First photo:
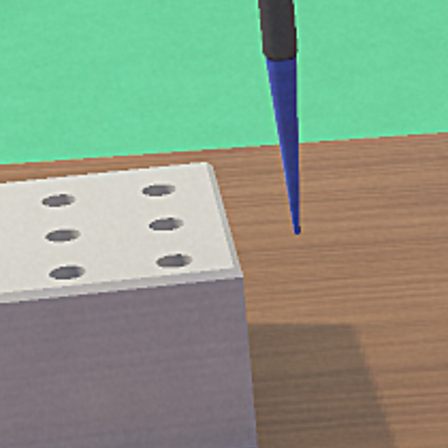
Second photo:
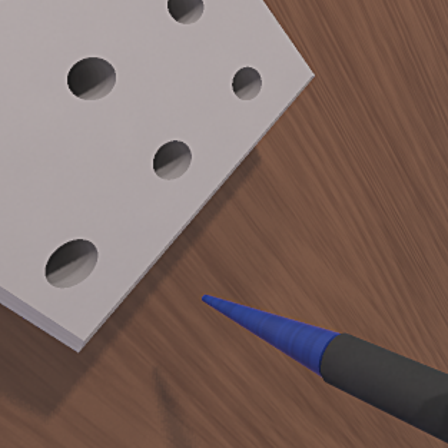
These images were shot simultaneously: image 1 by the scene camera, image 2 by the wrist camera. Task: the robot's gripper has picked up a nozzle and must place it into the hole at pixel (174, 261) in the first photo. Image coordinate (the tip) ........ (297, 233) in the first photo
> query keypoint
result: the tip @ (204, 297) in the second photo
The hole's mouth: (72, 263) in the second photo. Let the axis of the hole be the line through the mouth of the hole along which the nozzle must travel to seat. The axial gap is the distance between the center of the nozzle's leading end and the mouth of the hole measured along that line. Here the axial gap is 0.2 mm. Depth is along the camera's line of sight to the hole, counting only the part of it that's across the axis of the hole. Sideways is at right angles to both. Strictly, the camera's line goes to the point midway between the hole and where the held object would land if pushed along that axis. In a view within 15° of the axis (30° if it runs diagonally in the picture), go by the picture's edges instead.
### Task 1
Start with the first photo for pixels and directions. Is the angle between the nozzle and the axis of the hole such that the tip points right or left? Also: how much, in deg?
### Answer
Right, 0.9°
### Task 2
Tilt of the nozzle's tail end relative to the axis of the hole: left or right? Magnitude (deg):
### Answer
Left, 0.9°
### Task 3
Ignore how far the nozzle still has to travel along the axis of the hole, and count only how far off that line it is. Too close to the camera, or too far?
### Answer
Too far.
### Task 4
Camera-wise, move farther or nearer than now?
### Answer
Nearer
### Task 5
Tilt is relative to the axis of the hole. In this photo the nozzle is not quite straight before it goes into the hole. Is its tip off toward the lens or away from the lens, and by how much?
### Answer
Away from the lens, 1.8°
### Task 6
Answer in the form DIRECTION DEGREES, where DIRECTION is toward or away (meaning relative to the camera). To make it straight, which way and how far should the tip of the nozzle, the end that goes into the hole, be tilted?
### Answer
toward 1.8
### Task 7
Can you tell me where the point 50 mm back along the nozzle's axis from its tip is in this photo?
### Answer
(279, 35)
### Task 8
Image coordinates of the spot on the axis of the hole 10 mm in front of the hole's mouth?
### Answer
(170, 221)
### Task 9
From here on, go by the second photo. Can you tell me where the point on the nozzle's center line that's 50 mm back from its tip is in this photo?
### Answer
(353, 365)
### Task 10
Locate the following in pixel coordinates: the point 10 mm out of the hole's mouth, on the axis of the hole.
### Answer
(96, 273)
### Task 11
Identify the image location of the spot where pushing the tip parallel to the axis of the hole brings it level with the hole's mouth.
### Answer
(204, 297)
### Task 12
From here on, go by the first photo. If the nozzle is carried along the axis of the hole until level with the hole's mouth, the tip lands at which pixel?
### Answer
(297, 233)
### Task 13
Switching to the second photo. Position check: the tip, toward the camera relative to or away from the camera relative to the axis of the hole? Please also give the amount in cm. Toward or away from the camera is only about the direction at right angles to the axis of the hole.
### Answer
Away, 3.2 cm
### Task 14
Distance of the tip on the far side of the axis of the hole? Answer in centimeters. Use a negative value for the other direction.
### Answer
+3.2
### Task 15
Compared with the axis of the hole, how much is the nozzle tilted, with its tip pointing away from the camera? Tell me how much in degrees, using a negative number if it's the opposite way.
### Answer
+1.3
